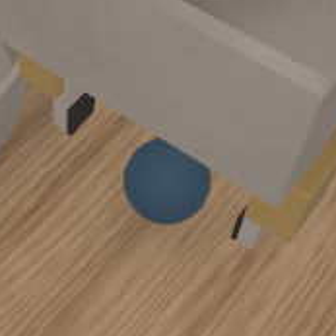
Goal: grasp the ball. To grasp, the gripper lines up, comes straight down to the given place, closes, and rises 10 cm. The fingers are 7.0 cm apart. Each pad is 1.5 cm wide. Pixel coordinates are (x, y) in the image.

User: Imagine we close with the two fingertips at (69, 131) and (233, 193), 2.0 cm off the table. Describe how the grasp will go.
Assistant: It's held firmly, and lifts cleanly.
